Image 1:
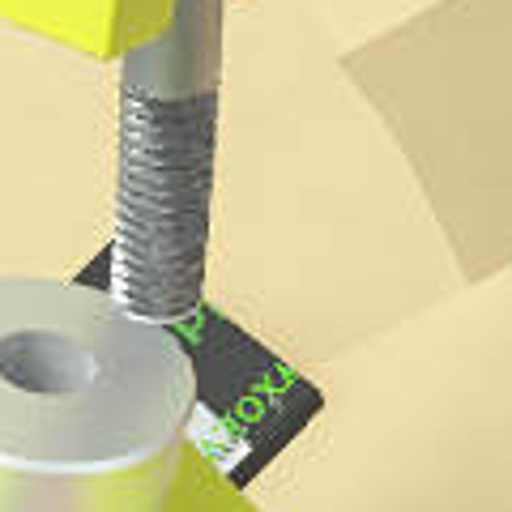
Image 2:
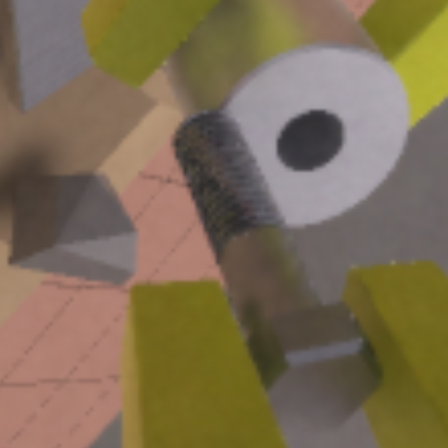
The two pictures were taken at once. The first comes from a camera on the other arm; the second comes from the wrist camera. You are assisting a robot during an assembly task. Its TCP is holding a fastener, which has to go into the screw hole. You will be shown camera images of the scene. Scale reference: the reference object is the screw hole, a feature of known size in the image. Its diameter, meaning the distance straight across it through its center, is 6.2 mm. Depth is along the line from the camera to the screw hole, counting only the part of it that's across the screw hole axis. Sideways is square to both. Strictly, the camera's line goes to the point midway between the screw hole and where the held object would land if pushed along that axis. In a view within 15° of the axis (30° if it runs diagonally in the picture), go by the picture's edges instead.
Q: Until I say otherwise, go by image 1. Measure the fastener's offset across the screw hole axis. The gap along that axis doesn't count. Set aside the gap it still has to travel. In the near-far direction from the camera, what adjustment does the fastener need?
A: Move it nearer the camera.
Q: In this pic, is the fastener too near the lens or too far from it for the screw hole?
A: Too far
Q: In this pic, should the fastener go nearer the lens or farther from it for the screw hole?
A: Nearer
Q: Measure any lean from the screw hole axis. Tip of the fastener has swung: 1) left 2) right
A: 2
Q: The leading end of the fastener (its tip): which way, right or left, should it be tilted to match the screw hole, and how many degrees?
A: Left, 7°
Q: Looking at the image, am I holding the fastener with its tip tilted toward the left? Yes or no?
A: No
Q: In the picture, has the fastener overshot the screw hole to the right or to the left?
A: It has overshot to the right.
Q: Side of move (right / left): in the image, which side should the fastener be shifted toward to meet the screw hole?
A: Left
